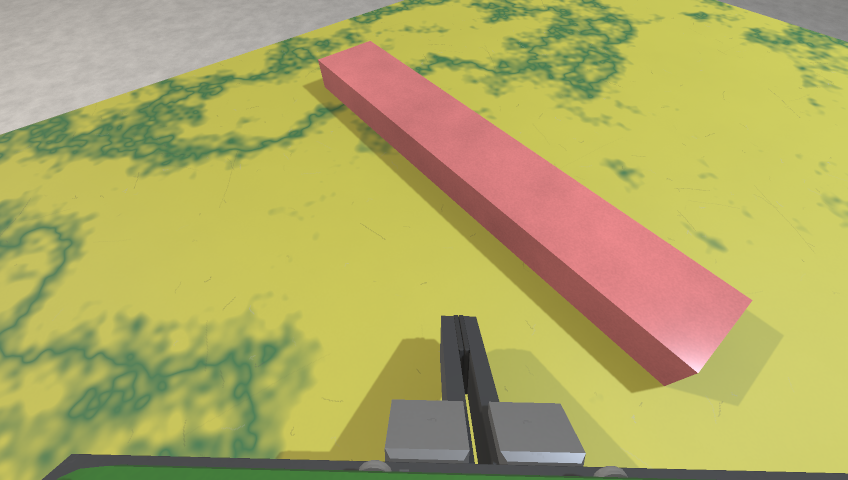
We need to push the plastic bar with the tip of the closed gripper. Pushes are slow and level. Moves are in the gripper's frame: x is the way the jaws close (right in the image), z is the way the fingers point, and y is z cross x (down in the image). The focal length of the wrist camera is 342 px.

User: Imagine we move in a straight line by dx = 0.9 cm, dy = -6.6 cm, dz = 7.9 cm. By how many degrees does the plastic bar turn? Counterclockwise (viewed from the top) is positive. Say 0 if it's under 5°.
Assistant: 0

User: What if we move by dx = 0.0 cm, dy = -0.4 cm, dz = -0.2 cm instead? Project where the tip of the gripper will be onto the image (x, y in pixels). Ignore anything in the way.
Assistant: [459, 327]

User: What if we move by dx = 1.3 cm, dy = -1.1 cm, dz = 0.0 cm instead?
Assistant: [500, 303]

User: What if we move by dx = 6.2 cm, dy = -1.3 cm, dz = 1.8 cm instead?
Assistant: [630, 280]
